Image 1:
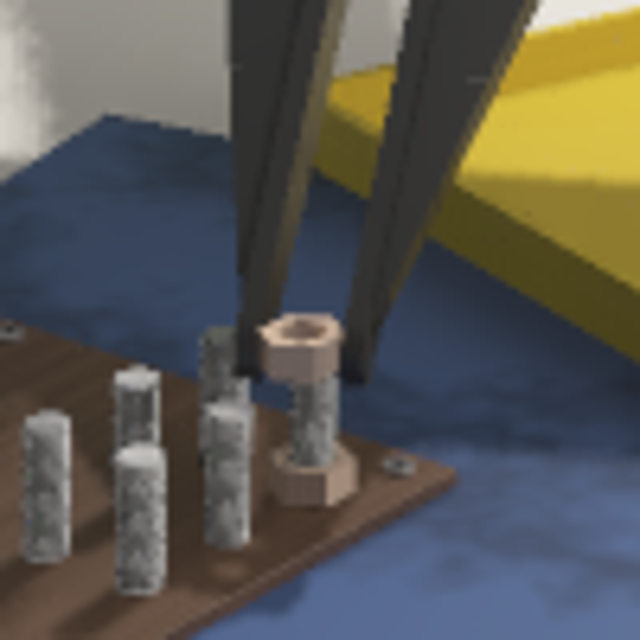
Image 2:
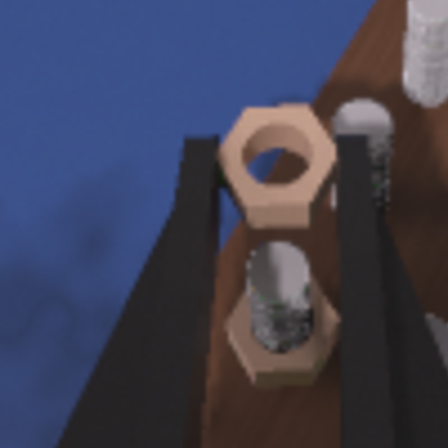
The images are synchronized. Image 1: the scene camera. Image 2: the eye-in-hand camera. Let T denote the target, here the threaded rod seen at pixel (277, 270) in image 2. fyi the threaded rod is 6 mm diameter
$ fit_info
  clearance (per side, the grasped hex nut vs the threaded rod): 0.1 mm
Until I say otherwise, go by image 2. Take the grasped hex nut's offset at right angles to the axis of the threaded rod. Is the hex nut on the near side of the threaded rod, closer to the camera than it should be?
No
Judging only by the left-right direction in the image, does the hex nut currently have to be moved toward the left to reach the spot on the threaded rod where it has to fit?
Yes
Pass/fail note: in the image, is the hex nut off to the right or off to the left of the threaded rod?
Off to the right
